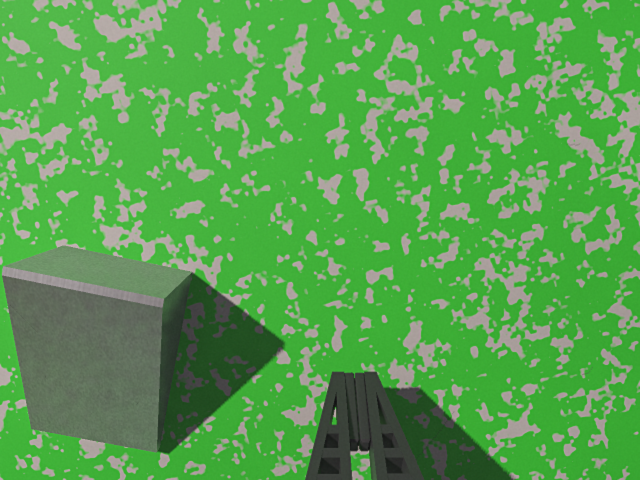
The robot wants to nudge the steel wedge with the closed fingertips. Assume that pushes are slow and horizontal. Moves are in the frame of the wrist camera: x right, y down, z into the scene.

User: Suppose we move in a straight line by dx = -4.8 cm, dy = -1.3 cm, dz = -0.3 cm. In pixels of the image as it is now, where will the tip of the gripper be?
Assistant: (156, 328)

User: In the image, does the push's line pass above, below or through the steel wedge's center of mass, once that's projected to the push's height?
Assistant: Above it

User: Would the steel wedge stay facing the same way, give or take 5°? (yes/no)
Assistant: no

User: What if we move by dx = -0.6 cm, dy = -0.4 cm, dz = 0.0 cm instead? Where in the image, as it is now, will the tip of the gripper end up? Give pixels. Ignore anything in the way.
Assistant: (330, 359)
